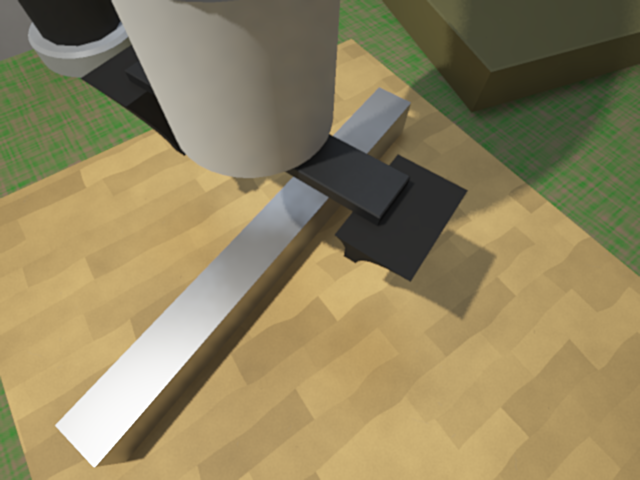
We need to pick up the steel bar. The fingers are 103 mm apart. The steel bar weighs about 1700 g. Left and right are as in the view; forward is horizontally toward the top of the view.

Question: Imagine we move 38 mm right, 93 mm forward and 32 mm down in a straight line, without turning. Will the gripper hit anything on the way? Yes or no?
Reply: No
